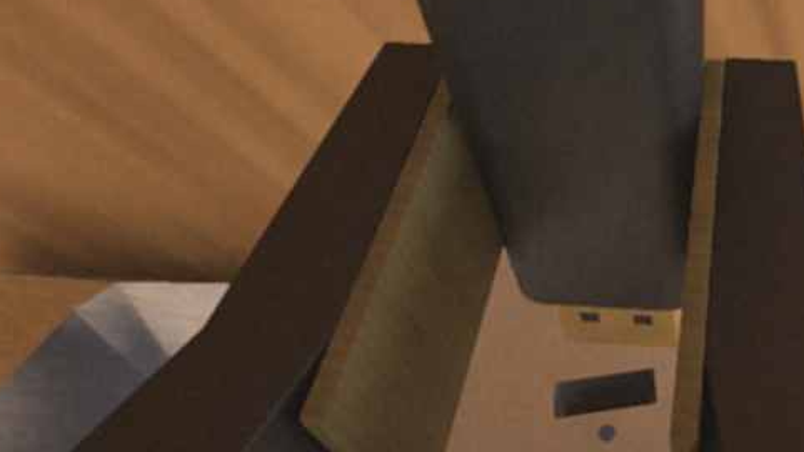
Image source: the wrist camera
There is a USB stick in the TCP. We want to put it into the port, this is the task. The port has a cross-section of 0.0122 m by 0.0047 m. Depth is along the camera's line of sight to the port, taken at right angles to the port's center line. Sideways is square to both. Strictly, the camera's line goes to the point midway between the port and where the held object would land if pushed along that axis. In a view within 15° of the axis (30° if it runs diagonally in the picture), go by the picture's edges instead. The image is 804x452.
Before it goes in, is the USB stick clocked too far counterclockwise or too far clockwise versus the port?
clockwise
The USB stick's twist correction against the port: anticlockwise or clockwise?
The twist correction is anticlockwise.
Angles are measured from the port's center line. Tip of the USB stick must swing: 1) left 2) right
2
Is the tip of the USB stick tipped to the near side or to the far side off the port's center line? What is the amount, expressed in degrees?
1 degree to the far side
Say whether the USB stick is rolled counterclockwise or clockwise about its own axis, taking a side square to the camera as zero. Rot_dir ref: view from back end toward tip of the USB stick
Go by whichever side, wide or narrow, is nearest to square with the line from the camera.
Clockwise
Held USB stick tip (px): (624, 327)
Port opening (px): (605, 392)
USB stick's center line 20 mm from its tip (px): (604, 212)
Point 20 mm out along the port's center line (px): (572, 305)
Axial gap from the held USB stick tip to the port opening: 12.4 mm
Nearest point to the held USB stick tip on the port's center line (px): (586, 342)
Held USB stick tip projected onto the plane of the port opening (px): (638, 378)
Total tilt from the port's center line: 3 degrees
